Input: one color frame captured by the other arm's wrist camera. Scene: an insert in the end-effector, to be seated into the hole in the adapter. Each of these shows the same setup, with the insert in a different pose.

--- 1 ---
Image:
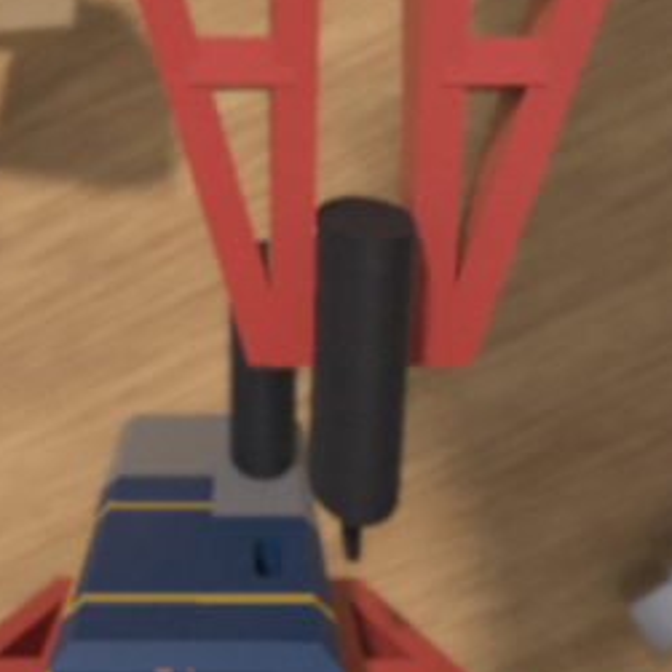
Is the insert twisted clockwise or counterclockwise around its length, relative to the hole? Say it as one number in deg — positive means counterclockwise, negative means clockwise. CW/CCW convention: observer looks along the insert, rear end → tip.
0
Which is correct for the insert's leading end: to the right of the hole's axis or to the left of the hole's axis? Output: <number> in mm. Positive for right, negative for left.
6
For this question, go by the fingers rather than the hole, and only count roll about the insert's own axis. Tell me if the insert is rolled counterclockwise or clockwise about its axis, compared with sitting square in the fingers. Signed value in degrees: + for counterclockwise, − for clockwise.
0
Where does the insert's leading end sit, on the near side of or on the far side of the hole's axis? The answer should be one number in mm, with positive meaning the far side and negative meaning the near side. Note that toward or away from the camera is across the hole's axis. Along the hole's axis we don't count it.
-3
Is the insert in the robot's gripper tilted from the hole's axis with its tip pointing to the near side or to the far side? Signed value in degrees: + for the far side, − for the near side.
2
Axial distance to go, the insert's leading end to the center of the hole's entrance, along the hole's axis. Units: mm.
3 mm

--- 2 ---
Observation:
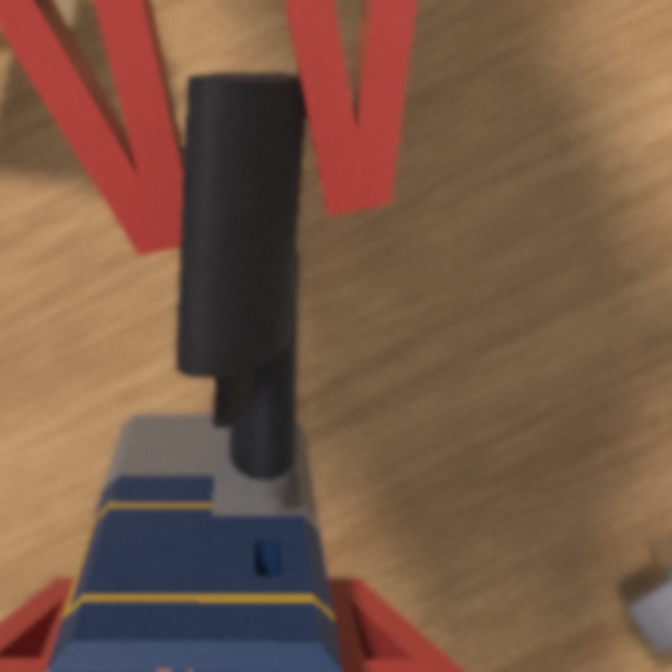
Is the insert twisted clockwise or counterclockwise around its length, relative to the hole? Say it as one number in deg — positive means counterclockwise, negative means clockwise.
-18
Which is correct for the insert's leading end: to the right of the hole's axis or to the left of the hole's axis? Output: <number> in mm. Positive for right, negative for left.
-3
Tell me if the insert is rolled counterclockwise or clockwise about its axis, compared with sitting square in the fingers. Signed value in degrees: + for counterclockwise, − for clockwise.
-18
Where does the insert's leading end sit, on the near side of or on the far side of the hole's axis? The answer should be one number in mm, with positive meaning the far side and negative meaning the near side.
-1
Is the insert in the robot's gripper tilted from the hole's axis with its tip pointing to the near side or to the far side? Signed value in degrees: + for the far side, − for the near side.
1
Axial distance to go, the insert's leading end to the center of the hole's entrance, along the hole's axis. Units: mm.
12 mm

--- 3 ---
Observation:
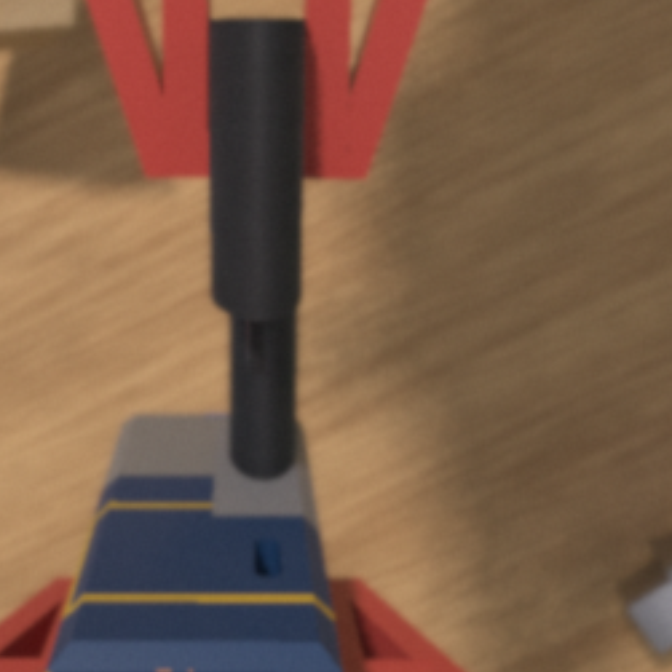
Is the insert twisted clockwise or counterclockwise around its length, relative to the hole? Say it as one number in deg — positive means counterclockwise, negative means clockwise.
2
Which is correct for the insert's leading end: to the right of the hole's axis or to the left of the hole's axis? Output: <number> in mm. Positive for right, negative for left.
-1
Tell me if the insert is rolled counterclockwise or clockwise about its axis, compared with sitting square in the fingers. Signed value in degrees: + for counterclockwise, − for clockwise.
3
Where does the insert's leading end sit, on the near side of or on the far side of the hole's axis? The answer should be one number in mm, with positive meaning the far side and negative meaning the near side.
-1
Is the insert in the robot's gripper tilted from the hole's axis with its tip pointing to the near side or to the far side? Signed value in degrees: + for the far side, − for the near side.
0
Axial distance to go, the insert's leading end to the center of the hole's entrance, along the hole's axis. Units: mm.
16 mm

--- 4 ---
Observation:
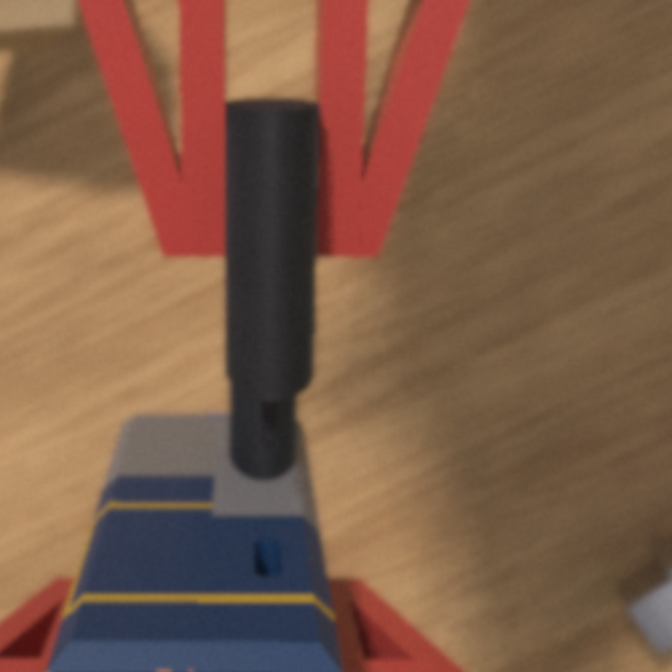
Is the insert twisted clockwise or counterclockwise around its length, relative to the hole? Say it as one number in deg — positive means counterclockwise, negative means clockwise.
0
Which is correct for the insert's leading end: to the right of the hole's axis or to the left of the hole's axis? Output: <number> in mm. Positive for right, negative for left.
0
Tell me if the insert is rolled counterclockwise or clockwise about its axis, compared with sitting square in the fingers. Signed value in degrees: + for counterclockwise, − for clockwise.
0
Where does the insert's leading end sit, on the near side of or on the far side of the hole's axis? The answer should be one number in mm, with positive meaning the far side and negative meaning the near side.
0
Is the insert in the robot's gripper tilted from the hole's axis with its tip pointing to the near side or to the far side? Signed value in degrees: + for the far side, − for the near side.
0
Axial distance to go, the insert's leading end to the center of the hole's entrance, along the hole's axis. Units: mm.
10 mm

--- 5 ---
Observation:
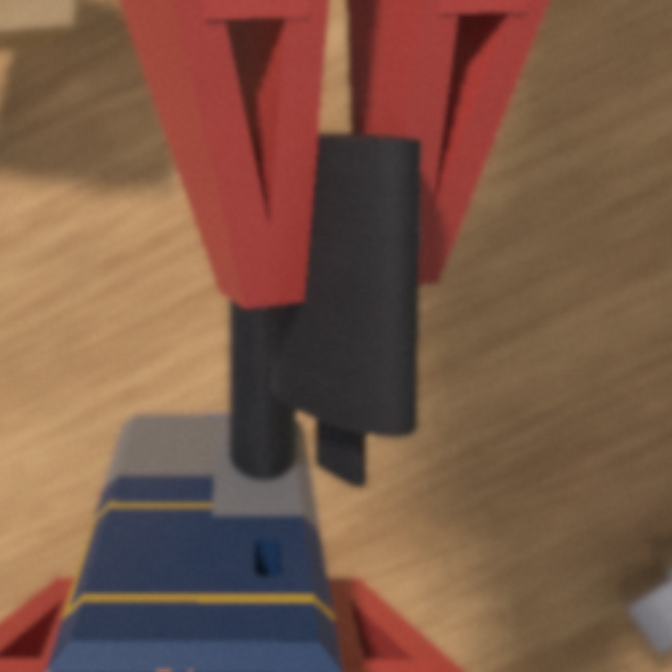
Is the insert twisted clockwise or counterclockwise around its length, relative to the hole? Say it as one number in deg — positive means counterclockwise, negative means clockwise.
25
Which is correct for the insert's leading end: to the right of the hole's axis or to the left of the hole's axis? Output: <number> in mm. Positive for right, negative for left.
6
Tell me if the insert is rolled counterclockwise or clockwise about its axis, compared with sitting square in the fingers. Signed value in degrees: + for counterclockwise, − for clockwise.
0
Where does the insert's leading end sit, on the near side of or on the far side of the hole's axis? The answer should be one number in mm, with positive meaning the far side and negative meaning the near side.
-3
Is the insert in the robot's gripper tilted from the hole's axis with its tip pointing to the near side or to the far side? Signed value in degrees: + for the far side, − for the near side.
-1
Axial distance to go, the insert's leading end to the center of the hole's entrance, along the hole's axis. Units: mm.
8 mm

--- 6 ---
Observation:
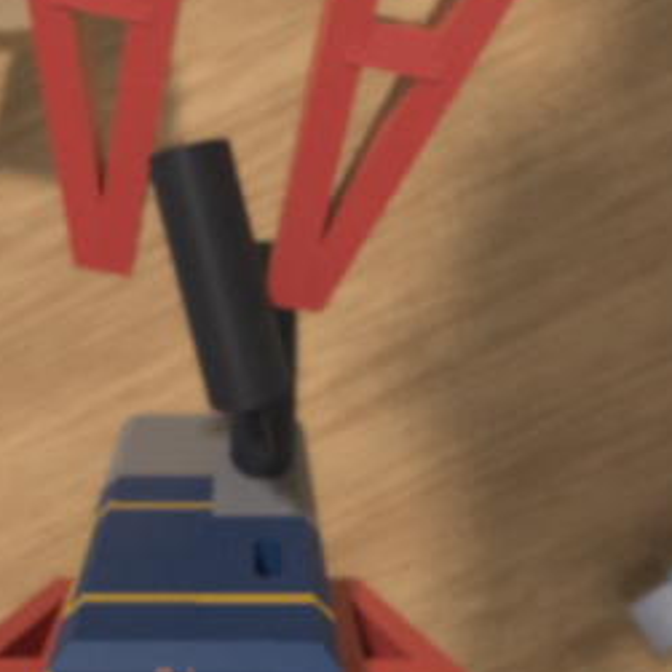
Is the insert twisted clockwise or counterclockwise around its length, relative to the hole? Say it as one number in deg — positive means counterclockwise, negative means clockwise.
0
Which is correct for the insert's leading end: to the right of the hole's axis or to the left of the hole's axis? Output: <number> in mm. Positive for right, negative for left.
0
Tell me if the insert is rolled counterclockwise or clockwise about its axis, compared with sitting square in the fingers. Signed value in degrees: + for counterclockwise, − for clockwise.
-3
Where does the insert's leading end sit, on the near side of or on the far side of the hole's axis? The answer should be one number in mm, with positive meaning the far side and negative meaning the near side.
4
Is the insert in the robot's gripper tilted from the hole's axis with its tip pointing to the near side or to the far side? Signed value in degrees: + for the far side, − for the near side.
-8
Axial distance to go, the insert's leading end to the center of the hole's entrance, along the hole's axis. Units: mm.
7 mm

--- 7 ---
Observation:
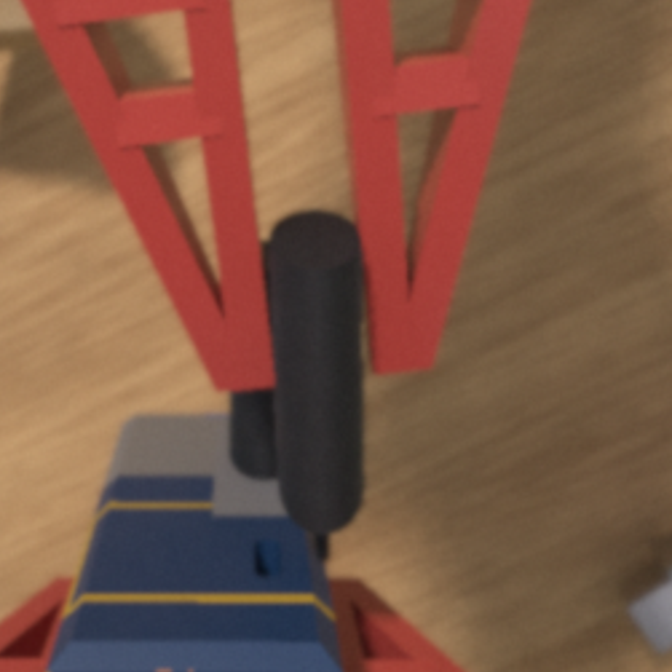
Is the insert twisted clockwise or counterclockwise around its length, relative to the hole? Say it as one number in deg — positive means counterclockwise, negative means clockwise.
-2
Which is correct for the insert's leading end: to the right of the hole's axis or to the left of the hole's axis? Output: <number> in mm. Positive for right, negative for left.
4
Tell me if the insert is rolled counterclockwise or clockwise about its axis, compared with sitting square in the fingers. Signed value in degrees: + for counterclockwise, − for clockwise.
-2
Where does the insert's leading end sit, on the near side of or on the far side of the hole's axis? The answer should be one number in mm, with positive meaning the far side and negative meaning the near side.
1
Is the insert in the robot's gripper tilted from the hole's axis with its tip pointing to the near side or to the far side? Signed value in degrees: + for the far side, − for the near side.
5
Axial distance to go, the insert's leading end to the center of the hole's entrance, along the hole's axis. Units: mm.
1 mm

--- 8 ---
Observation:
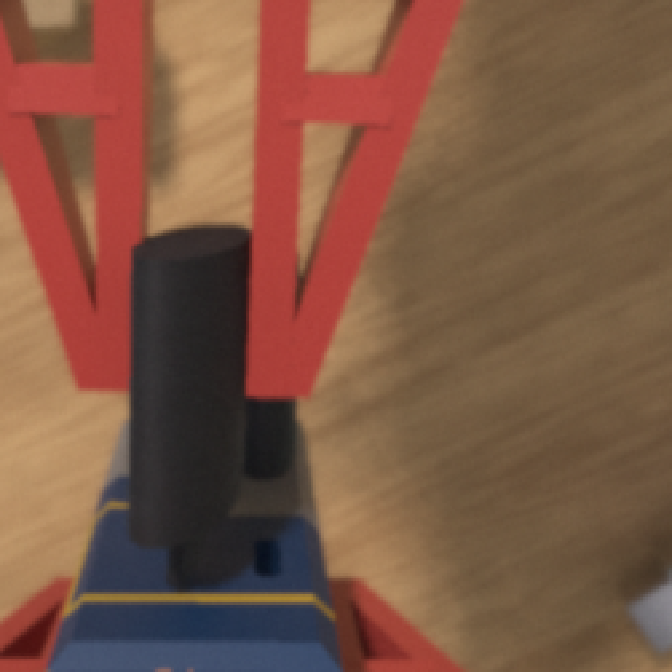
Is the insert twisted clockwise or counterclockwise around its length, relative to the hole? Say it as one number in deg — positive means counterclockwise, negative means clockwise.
-16
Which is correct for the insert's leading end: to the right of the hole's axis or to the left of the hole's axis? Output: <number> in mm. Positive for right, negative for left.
-6
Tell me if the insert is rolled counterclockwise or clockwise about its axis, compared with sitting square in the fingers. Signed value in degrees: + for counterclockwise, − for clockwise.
-16
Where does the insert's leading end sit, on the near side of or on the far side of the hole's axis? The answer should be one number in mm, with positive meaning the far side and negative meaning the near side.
-5
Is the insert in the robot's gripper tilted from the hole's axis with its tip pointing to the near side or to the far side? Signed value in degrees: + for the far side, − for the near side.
0
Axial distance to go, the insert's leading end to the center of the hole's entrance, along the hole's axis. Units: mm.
1 mm
